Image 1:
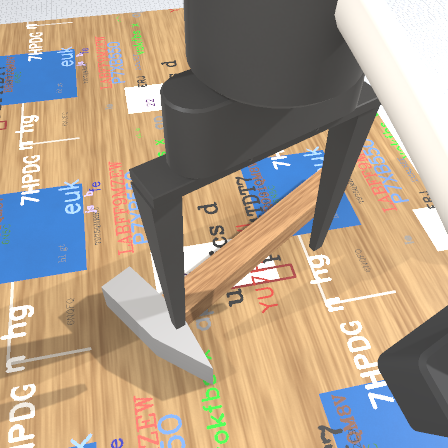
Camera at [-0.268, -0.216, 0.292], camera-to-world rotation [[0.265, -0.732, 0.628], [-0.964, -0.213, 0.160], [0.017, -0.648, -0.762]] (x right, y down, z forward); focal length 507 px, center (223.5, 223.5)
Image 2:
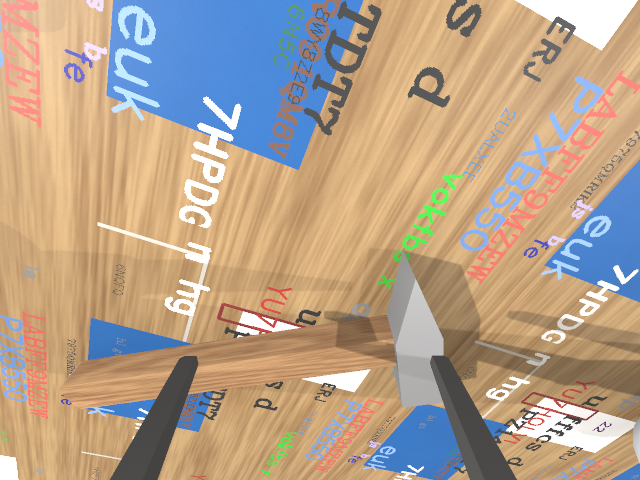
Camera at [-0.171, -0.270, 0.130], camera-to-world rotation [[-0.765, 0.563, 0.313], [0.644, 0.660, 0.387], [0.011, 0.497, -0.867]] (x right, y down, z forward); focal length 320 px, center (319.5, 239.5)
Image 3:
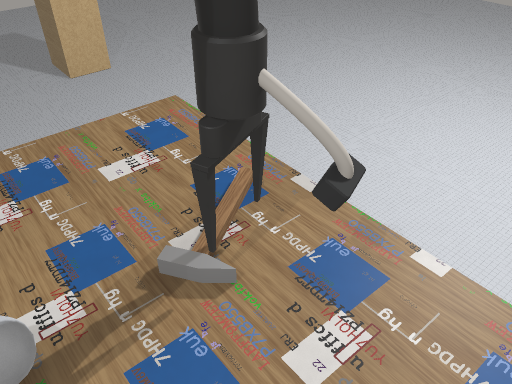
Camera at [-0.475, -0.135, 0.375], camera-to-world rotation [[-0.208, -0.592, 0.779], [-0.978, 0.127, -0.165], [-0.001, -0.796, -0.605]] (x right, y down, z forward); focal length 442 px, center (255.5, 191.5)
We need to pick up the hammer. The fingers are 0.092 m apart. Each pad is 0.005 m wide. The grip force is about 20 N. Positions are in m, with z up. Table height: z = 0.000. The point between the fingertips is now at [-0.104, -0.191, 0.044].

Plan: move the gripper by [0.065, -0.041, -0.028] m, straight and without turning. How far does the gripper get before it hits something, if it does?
All the way

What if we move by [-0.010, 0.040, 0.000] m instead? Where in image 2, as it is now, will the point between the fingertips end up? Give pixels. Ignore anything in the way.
[391, 396]
